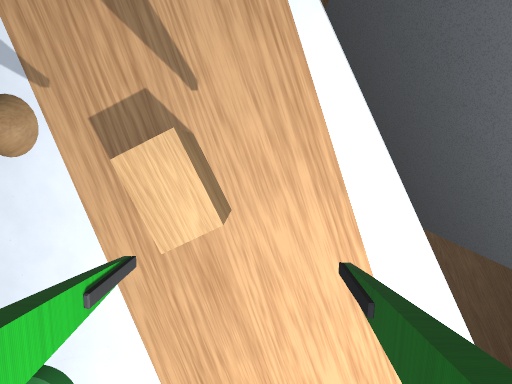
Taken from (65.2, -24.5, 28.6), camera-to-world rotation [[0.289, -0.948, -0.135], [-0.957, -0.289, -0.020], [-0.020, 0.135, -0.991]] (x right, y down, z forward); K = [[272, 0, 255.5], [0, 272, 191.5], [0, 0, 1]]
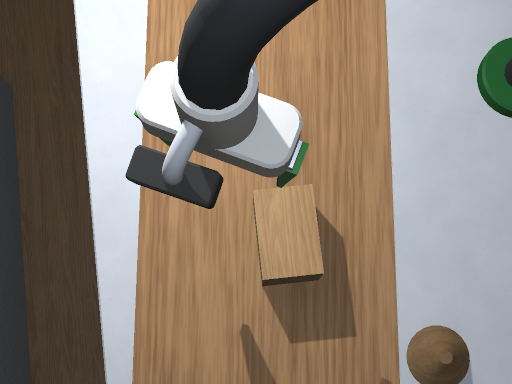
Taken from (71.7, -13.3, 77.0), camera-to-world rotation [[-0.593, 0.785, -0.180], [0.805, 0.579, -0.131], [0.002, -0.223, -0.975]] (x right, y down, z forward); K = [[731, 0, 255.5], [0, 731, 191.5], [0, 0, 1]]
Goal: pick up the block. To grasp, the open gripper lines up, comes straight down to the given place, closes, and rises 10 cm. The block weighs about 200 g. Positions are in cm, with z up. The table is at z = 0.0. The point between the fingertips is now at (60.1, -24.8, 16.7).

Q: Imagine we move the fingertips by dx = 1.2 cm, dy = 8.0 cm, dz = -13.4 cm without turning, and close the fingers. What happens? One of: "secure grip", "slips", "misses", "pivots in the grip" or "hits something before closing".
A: secure grip

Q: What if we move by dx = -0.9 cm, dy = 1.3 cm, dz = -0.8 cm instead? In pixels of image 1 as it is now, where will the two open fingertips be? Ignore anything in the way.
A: (114, 262) and (301, 268)

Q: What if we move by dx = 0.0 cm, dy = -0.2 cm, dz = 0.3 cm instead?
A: (138, 264) and (344, 271)

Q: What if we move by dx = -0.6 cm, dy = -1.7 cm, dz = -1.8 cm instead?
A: (181, 266) and (356, 272)

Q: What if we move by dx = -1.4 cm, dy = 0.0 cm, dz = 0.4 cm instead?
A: (126, 291) and (330, 298)

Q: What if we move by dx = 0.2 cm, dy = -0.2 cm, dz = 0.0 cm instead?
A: (142, 258) and (344, 264)

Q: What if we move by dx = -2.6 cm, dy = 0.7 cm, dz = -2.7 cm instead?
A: (136, 281) and (299, 286)

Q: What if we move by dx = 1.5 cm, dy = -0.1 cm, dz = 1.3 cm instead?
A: (133, 240) and (362, 247)

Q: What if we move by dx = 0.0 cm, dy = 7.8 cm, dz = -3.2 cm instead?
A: (30, 200) and (191, 205)
